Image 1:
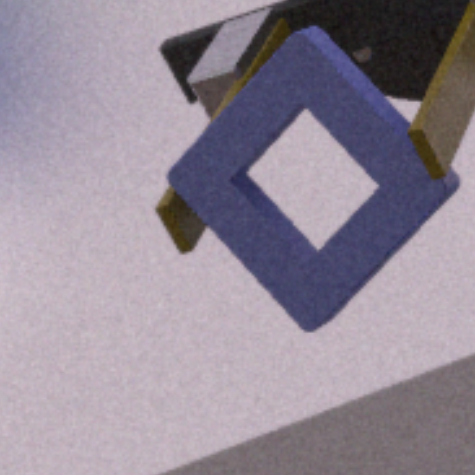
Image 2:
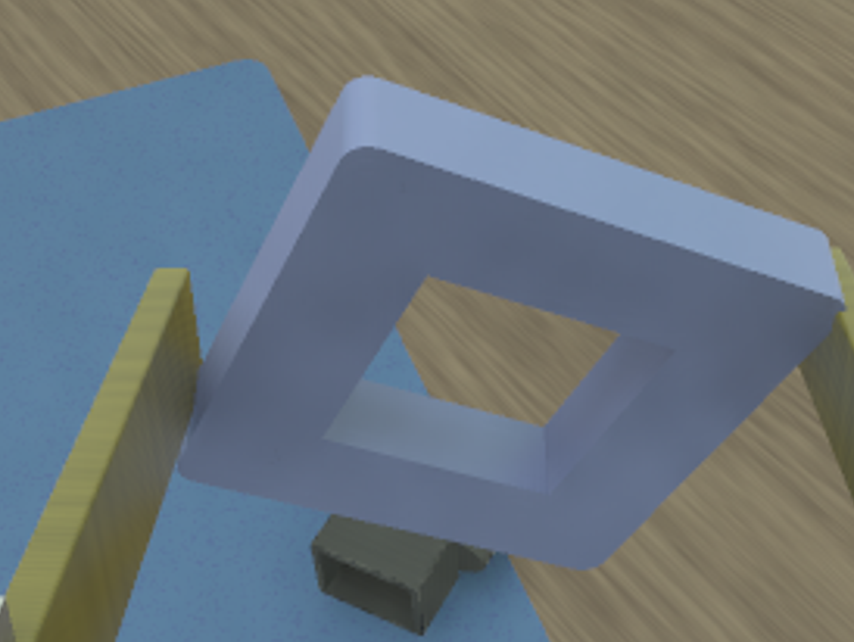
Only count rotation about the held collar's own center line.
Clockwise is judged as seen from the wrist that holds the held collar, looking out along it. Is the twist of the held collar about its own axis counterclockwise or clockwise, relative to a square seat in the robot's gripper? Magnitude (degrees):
clockwise, 27°
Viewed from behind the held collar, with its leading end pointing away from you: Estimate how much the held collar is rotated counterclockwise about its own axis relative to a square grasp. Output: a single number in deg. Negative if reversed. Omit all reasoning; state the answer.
-27
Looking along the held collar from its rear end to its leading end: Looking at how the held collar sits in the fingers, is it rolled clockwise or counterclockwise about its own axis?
clockwise
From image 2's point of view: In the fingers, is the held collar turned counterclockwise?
no
